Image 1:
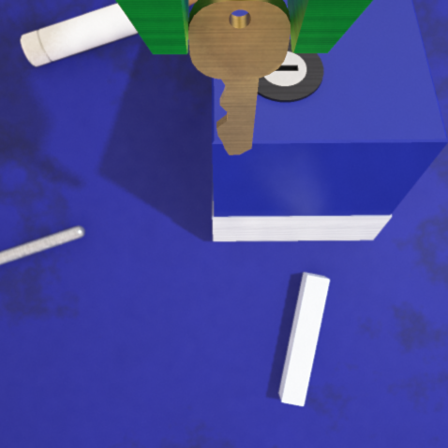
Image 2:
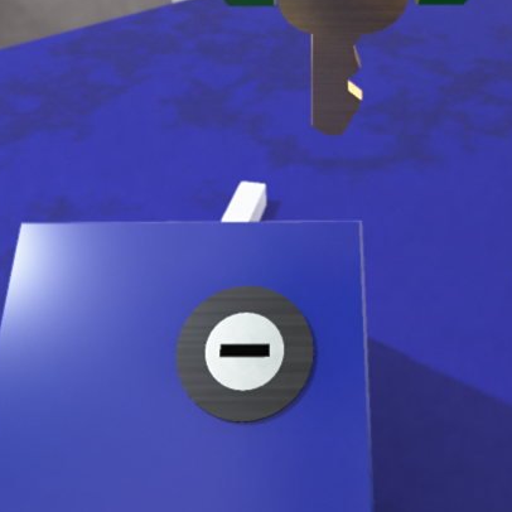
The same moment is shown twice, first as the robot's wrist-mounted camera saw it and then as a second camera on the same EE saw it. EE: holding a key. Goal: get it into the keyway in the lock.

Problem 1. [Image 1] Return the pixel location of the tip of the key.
x=234, y=151
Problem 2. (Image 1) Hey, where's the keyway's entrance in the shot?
x=283, y=68
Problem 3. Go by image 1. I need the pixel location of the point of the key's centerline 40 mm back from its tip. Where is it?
x=239, y=30
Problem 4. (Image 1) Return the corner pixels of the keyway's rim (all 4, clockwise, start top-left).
x=268, y=65, x=297, y=65, x=298, y=71, x=269, y=71
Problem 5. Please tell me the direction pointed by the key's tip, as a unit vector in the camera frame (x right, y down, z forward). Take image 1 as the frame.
[0.01, 0.41, 0.91]
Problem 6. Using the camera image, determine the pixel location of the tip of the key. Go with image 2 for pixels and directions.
x=334, y=131
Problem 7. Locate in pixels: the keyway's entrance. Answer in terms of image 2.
x=244, y=350
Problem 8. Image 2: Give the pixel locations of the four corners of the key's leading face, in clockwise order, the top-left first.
x=327, y=126, x=341, y=126, x=341, y=135, x=327, y=135
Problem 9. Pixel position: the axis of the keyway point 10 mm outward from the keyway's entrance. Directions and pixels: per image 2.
x=238, y=337
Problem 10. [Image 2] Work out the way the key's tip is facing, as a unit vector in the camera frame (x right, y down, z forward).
[-0.01, 0.39, 0.92]
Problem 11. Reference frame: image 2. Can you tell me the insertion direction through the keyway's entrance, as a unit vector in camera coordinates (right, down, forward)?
[0.00, 0.40, 0.92]
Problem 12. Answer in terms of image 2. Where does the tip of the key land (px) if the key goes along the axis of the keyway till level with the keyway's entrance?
x=332, y=164
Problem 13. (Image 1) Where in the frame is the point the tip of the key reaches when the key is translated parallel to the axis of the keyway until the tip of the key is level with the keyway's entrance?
x=232, y=176
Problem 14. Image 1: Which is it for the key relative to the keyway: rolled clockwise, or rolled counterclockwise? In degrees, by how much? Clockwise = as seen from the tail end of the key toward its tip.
0°
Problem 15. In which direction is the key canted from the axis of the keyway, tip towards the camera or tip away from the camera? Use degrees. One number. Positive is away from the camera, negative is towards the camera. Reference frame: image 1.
0
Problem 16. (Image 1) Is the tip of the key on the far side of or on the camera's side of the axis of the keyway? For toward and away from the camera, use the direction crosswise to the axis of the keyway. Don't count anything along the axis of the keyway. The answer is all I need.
Camera's side
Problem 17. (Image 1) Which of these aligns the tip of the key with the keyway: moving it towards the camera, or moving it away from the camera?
Away
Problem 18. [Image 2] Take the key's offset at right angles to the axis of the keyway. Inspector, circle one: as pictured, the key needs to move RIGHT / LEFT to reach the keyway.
Left
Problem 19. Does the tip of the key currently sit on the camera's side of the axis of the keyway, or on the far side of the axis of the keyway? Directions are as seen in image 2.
Far side
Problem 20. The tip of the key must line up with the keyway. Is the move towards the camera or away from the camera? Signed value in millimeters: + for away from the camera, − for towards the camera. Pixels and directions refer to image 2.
-39.1
